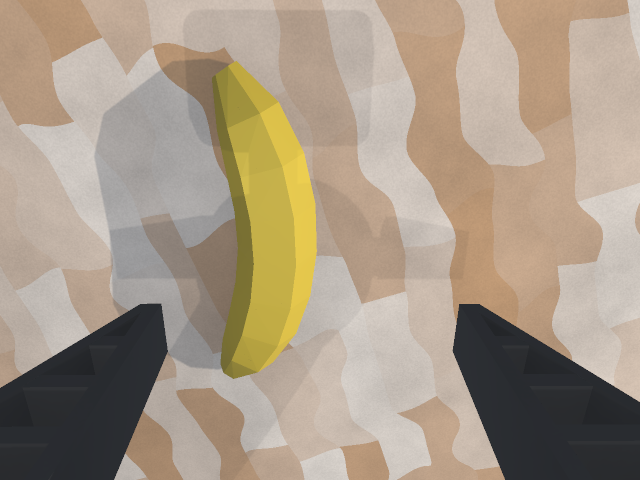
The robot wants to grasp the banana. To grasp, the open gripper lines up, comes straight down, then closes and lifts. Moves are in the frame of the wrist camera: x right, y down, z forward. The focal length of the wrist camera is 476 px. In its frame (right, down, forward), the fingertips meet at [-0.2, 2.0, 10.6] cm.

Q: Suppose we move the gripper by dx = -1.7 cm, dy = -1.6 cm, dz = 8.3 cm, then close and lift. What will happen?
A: It's held firmly, and lifts cleanly.

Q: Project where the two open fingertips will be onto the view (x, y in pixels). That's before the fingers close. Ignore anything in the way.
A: [191, 248] and [354, 248]

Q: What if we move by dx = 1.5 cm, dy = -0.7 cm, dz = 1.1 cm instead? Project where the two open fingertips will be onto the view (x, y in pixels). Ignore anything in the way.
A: [241, 290] and [505, 291]

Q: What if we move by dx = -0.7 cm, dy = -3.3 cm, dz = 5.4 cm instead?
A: [196, 199] and [389, 199]

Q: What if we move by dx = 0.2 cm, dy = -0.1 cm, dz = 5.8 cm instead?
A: [226, 293] and [415, 293]

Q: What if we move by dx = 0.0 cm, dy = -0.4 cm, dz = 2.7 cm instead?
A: [196, 297] and [428, 297]

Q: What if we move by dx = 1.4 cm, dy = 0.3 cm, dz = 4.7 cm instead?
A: [256, 310] and [458, 310]

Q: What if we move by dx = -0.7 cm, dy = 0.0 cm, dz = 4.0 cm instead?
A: [185, 303] and [396, 304]

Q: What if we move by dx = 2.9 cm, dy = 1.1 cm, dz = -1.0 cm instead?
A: [290, 394] and [611, 393]

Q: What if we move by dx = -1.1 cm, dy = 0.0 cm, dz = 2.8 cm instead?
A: [155, 309] and [387, 310]
